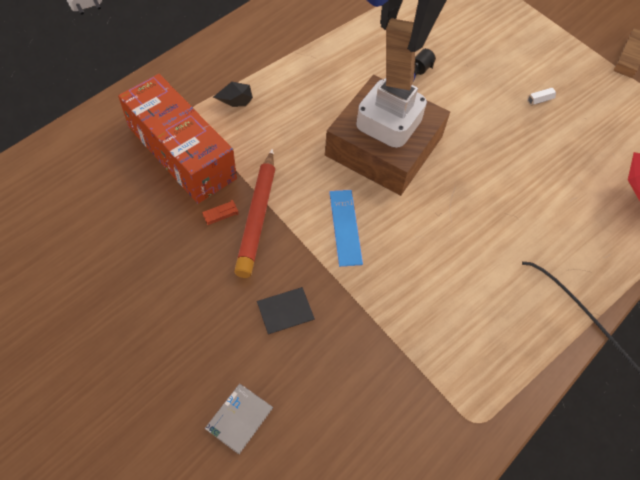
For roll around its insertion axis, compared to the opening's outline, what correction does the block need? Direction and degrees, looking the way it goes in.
Clockwise 13°
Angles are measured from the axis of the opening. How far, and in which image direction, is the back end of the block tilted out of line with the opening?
7° to the left
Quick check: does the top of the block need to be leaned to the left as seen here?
No.
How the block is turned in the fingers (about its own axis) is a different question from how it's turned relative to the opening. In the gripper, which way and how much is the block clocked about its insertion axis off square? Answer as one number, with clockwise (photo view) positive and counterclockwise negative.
-29°
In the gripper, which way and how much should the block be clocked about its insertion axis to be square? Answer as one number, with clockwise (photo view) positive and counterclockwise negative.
29°
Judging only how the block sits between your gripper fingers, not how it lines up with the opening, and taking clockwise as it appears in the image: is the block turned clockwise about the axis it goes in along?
No
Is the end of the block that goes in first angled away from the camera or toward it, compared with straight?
away
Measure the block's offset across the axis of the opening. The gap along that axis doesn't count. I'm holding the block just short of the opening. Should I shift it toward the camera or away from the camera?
I should shift it toward the camera.
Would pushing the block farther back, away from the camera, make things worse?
Yes
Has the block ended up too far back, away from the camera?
Yes
